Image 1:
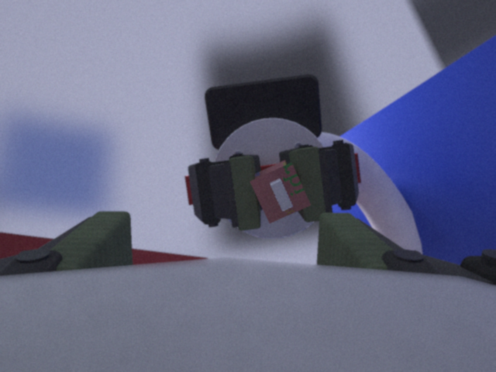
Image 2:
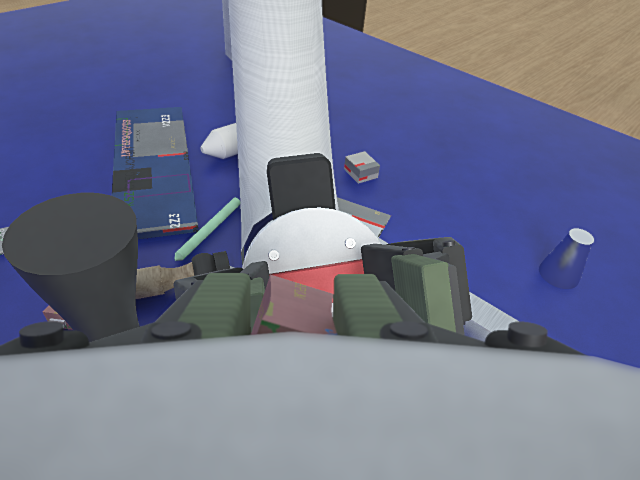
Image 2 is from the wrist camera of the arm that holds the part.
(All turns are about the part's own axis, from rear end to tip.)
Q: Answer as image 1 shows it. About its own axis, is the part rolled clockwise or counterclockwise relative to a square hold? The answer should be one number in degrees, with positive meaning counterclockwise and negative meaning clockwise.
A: 17.2
